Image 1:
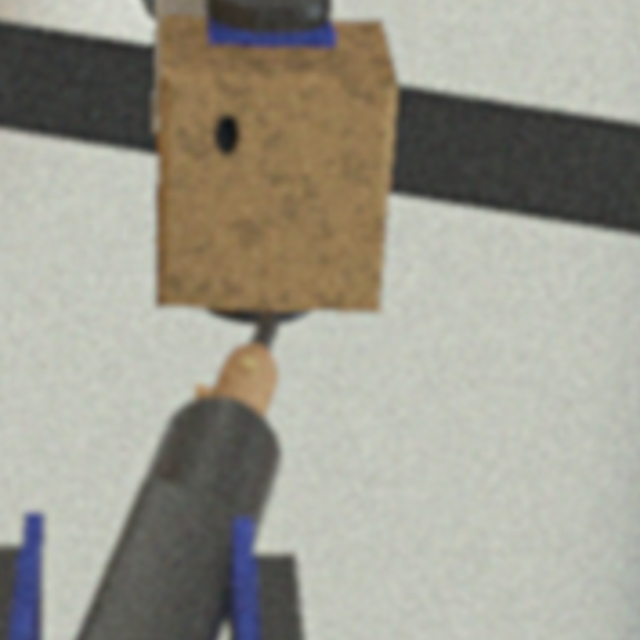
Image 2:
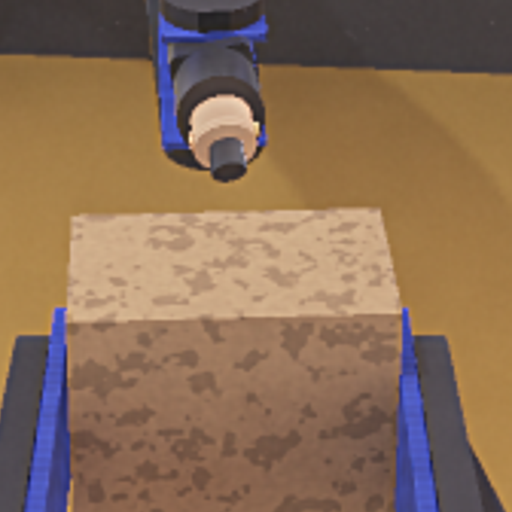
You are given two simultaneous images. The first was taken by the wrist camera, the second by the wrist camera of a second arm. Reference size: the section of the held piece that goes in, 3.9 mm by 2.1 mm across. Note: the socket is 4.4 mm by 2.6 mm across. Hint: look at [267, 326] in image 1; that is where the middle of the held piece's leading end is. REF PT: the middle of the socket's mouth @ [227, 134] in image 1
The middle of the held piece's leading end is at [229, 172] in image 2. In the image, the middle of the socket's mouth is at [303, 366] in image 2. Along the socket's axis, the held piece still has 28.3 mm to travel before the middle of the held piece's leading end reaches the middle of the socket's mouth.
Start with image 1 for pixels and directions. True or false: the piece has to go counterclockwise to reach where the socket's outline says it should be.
True.
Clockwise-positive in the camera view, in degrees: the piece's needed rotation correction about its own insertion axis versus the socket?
-11.1°
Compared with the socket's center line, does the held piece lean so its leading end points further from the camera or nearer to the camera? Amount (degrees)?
1.4° further
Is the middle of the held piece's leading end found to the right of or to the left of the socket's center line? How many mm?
2.2 mm right
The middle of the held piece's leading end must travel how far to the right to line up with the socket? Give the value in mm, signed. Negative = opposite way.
-2.2
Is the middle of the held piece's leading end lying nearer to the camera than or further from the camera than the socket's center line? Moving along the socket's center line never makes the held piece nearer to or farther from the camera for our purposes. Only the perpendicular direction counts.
Further
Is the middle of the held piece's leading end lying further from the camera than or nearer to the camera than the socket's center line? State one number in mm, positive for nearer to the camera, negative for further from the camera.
-5.7
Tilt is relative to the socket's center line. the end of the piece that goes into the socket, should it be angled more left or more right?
left
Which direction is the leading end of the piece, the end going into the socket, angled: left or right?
right
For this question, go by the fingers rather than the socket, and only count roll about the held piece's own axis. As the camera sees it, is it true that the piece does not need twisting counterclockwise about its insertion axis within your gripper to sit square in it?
No
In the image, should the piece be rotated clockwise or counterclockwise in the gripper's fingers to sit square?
counterclockwise
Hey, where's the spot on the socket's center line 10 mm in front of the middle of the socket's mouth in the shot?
[230, 179]
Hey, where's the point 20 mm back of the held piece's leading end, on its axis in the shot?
[222, 449]
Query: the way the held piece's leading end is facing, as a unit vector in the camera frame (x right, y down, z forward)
[0.23, -0.32, 0.92]
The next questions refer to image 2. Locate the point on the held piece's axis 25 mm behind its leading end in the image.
[219, 105]
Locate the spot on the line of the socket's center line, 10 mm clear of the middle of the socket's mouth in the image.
[294, 300]
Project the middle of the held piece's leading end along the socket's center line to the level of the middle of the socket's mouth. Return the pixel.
[243, 341]
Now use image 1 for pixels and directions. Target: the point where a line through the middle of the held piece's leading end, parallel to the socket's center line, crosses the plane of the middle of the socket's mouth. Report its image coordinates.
[253, 184]
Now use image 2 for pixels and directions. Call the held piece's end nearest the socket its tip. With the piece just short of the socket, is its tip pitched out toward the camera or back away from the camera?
Out toward the camera
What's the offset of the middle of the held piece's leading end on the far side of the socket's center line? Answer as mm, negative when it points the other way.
-3.4
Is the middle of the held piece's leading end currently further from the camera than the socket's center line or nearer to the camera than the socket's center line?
Nearer
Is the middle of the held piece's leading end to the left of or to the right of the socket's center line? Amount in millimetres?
5.1 mm left
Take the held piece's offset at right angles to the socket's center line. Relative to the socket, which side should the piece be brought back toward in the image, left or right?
Right
